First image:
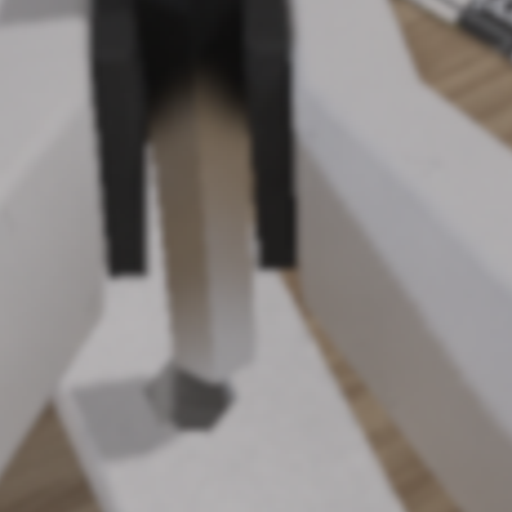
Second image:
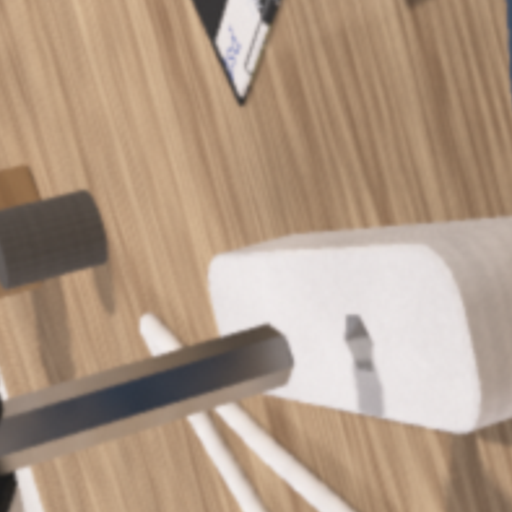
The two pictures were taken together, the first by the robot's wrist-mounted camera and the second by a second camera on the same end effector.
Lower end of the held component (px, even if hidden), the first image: [214, 343]
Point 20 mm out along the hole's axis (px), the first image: [171, 263]
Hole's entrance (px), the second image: [358, 342]
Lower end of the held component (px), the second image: [281, 353]
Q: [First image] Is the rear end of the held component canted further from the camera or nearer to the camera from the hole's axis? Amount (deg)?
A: Nearer, 3 degrees
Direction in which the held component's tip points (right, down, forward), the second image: [0.87, -0.30, 0.40]
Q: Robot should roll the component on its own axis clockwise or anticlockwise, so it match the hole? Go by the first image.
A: anticlockwise
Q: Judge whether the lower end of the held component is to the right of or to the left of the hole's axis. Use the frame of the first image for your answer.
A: Right
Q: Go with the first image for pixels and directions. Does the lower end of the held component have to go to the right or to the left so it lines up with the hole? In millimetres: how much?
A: Left, 2 mm
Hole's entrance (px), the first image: [190, 394]
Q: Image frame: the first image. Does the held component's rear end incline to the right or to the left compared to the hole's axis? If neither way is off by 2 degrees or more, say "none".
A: none
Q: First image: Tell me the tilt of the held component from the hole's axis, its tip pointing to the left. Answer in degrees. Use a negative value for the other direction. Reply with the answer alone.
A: 1
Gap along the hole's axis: 10 mm
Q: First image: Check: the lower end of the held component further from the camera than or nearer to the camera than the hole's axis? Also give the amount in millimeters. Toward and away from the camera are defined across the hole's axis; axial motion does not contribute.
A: Nearer, 2 mm
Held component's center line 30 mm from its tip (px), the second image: [21, 431]
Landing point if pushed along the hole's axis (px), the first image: [222, 407]
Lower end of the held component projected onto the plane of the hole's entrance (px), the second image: [363, 328]
